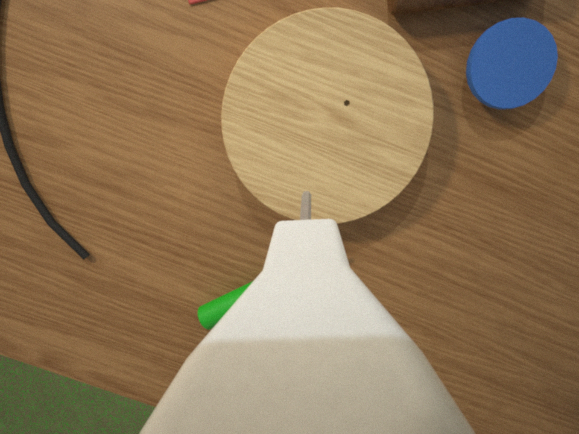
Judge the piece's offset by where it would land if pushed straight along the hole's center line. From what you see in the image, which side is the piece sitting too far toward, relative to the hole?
The left
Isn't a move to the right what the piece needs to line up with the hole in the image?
Yes
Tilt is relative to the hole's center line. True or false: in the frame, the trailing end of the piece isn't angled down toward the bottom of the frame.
False
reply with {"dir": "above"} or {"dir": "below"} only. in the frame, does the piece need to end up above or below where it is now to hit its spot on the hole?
{"dir": "above"}
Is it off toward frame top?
No
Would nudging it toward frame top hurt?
No
